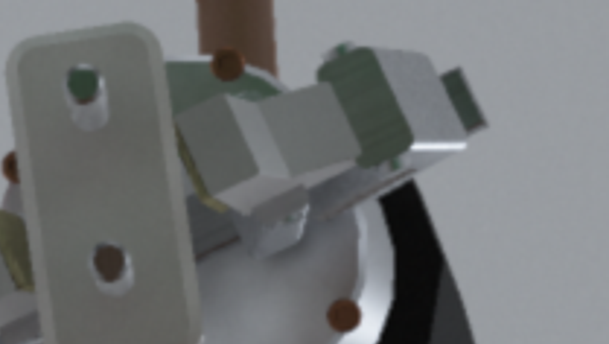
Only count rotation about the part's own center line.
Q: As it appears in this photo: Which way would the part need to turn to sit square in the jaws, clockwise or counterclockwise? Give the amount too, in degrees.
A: 16 degrees counterclockwise
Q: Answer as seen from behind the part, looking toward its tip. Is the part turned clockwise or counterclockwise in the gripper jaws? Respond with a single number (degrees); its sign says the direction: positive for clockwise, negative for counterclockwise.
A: -16
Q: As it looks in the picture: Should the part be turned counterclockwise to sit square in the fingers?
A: Yes
